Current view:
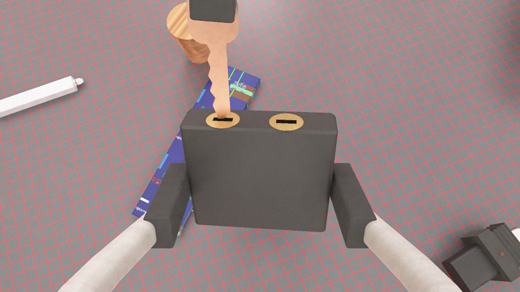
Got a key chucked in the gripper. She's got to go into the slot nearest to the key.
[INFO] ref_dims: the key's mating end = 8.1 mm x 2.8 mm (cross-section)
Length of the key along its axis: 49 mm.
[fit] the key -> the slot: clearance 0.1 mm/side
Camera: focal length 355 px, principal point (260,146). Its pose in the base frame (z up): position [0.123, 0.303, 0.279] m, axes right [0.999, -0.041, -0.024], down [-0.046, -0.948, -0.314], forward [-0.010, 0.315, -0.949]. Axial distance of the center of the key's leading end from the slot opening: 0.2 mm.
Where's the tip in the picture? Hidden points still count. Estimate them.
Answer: (221,117)
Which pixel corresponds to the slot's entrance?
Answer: (222,119)
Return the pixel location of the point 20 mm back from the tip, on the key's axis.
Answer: (217,71)
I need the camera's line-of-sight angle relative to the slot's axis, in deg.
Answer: 61
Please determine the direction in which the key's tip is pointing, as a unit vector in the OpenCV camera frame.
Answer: [0.01, 0.85, 0.53]
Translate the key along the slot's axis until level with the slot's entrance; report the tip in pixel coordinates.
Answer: (221,117)
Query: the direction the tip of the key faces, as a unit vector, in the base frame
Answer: [-0.03, -0.64, -0.77]
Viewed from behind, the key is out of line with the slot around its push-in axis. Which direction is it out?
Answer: Counterclockwise
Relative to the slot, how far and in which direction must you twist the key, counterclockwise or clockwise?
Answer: Twist it 9° clockwise.
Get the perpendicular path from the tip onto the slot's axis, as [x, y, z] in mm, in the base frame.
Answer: [0.9, -1.4, 1.1]
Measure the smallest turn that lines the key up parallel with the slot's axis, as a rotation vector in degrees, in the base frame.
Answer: [2, 0, 0]
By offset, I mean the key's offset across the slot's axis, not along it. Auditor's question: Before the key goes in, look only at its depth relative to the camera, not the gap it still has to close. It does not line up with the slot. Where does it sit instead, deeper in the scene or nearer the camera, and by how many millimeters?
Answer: Deeper in the scene, 1.9 mm
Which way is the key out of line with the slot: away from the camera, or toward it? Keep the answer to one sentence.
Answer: It is out of line away from the camera.
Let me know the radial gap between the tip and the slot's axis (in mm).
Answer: 2.0
